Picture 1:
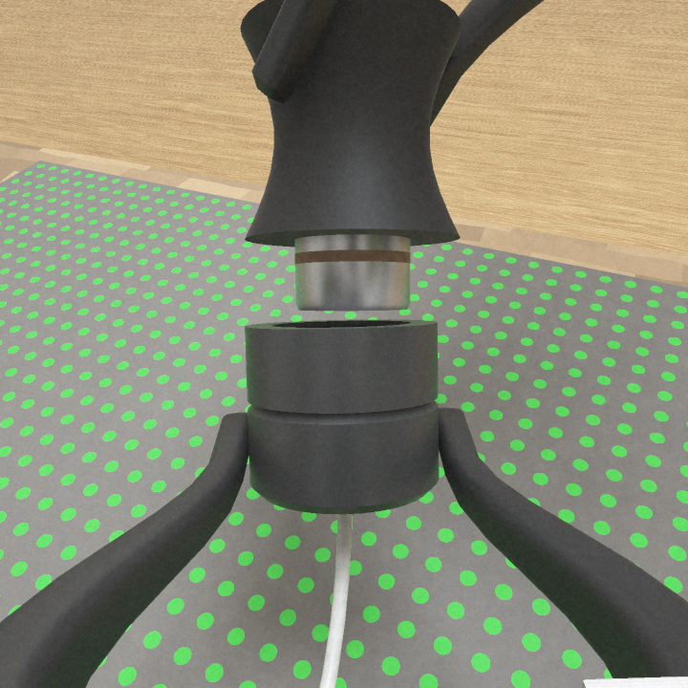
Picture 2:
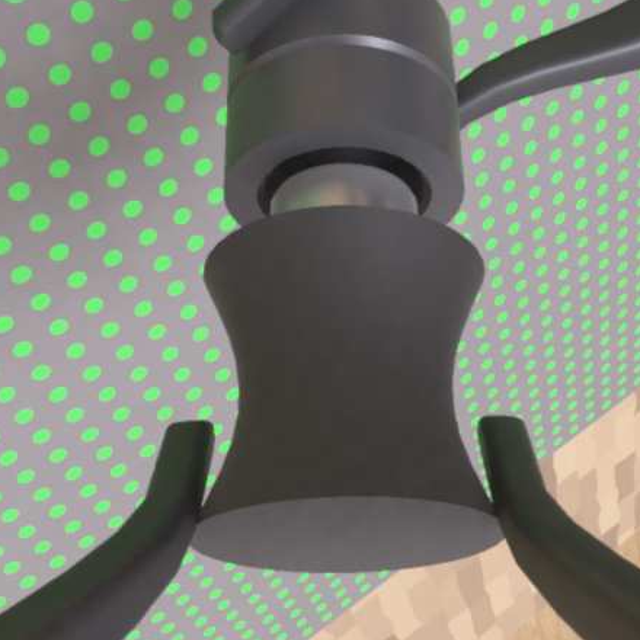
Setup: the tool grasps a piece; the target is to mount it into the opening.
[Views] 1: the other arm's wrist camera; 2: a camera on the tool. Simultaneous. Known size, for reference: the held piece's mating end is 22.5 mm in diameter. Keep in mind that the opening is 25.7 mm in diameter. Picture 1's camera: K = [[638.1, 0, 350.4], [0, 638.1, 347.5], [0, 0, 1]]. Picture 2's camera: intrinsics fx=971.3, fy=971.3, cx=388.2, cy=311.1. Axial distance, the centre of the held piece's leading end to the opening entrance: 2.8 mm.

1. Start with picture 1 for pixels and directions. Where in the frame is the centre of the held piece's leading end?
[352, 309]
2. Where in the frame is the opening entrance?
[341, 323]
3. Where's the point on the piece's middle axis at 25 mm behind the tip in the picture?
[352, 180]
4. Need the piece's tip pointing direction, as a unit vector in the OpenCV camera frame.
[0.01, 1.00, 0.08]
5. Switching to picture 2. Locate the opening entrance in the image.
[344, 198]
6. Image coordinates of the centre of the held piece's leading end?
[344, 203]
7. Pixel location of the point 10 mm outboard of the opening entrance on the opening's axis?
[346, 253]
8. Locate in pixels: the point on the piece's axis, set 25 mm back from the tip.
[345, 351]
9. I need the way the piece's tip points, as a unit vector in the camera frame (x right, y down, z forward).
[-0.03, -0.89, 0.45]
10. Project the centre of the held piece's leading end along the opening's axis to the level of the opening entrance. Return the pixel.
[343, 188]
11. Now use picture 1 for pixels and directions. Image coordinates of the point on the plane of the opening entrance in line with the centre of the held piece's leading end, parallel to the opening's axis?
[353, 323]
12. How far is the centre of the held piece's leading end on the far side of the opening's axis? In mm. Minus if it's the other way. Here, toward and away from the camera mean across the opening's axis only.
-1.5
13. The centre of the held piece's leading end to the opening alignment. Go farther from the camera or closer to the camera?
farther
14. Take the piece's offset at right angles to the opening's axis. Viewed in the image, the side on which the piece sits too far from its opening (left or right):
Right
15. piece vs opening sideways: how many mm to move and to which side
2.4 mm, left
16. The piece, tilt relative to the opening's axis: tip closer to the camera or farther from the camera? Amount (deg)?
0°
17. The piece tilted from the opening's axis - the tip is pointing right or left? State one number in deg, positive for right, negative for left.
-1
